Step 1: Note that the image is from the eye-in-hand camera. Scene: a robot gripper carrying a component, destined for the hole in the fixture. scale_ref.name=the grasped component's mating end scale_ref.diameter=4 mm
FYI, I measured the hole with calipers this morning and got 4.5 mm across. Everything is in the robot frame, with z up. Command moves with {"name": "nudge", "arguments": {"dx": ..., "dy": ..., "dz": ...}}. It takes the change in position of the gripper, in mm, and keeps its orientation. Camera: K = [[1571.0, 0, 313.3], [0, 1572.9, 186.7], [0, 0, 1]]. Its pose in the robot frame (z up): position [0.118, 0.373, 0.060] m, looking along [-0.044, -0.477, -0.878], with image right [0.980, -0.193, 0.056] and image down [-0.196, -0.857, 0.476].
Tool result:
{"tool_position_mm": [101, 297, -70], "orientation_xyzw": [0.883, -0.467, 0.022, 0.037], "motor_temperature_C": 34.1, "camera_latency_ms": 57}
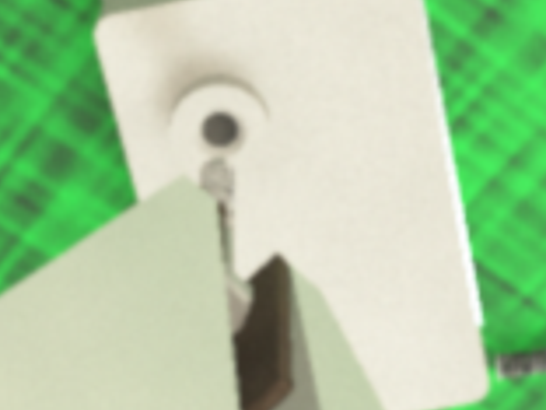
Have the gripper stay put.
{"name": "nudge", "arguments": {"dx": 0, "dy": 0, "dz": 0}}

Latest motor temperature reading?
34.1 C

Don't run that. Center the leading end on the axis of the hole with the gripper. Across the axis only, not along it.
{"name": "nudge", "arguments": {"dx": 0, "dy": 0, "dz": 0}}
